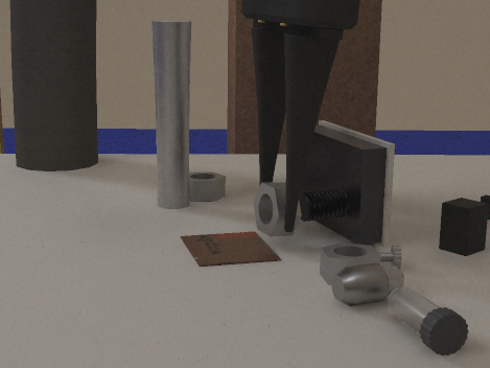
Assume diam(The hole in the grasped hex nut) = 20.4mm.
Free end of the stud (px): (302, 207)
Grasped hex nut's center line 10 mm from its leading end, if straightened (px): (274, 210)
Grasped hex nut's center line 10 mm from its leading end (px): (275, 209)
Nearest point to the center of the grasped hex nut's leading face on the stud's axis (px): (288, 208)
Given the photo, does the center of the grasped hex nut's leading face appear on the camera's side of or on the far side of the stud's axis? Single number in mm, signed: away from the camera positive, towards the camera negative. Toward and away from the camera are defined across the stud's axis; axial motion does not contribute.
0.2
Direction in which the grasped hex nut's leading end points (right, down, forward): [0.88, -0.02, 0.47]
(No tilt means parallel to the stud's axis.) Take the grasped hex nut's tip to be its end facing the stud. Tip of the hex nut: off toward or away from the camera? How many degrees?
Away, 4.3°
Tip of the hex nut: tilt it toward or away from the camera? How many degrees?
Toward, 4.3°
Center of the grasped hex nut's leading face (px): (288, 208)
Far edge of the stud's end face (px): (296, 208)
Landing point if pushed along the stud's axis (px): (302, 207)
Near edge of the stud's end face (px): (308, 206)
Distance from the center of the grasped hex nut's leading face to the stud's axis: 0.2 mm
